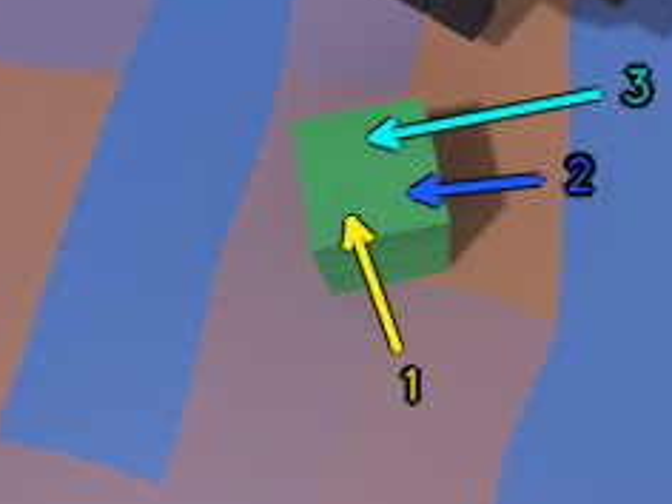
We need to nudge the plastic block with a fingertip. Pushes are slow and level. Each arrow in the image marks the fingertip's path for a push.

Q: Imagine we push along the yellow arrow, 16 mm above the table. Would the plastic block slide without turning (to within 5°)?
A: No
